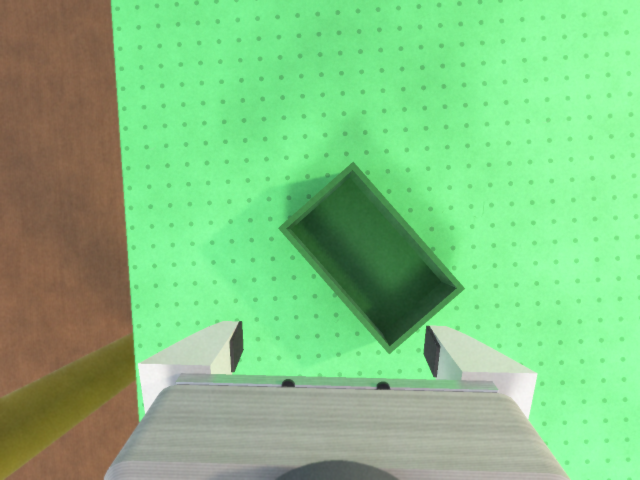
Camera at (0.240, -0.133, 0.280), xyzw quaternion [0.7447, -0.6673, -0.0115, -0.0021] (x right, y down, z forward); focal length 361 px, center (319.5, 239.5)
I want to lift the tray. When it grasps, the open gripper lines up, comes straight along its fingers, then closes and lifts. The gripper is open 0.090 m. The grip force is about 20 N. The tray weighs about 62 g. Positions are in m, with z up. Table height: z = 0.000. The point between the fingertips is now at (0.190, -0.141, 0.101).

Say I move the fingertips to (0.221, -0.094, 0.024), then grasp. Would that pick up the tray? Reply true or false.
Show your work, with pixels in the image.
Open fingertips: (207, 254) and (333, 257)
Their height above the table: 0.024 m
Way in: clear.
The fingers overlap it by 0.014 m from their tips.
Width at the pads: 0.023 m
Once gripped, the pads press on it head-on.
Weight: about 62 g
Center of mass: (367, 256)
The pads can hold that.
Answer: true

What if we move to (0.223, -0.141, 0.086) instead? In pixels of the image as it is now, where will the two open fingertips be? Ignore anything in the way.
(256, 266) and (424, 269)
